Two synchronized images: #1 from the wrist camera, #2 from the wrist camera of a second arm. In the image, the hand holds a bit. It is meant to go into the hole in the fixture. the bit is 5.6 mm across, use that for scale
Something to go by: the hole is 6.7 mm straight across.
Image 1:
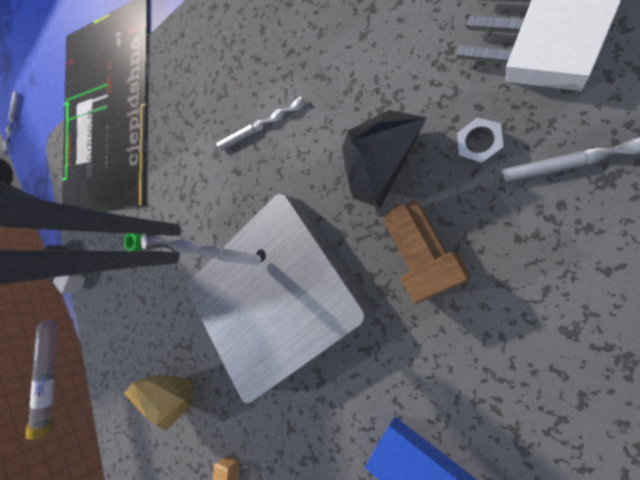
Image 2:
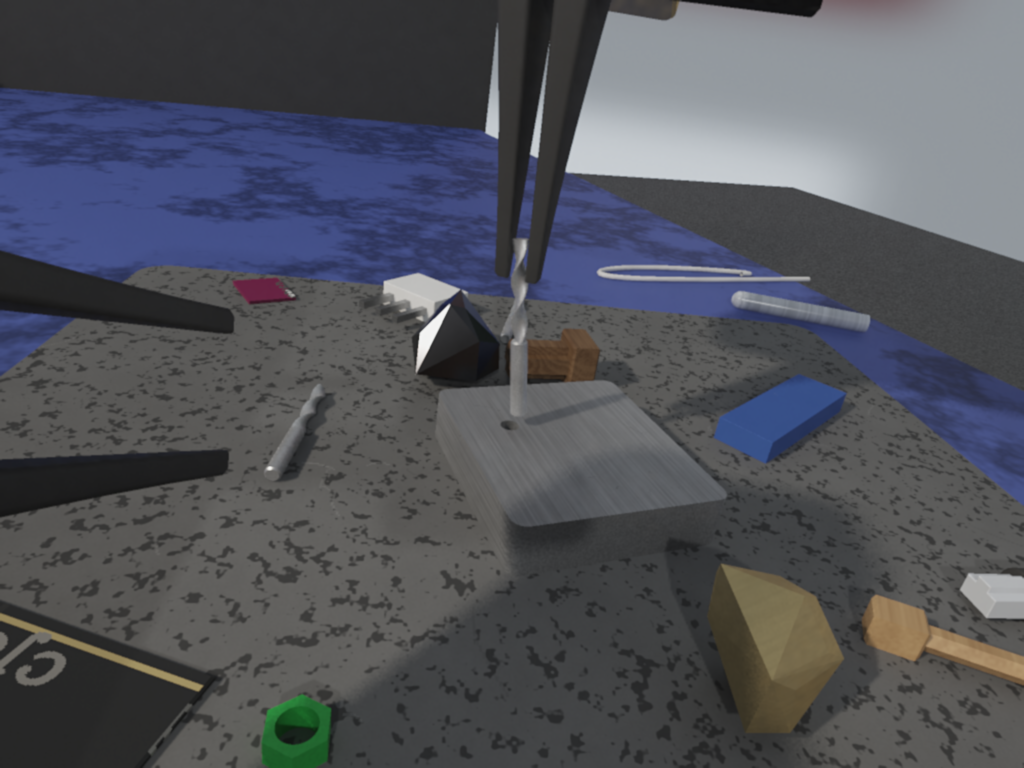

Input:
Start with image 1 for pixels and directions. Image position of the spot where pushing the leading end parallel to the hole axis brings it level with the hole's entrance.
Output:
[262, 260]
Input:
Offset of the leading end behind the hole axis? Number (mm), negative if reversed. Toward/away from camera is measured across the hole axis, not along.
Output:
-1.1
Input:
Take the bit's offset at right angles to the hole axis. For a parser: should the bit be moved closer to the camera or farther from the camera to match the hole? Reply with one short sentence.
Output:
It should be moved farther from the camera.
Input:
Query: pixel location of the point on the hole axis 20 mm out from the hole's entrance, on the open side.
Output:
[233, 255]
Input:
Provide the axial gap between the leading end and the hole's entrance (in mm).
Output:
4.6 mm
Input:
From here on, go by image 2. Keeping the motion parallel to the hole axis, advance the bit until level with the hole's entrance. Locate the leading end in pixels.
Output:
[516, 425]
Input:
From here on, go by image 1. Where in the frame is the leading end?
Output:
[257, 260]
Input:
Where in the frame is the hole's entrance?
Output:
[260, 255]
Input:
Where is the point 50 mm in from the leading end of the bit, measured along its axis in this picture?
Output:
[171, 245]
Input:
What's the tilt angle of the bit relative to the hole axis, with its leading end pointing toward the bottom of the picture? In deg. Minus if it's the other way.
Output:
7
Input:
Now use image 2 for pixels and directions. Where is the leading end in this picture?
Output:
[518, 414]
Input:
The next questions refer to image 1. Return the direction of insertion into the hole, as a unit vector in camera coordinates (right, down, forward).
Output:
[0.46, 0.03, 0.89]
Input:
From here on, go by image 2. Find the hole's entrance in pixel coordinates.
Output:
[509, 425]
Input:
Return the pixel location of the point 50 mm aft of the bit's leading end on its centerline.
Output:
[519, 273]
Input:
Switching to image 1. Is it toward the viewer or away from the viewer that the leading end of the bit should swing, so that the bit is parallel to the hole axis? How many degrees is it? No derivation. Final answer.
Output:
Away, 1 deg
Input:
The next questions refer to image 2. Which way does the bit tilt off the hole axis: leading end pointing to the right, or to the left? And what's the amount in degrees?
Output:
Right, 7 deg
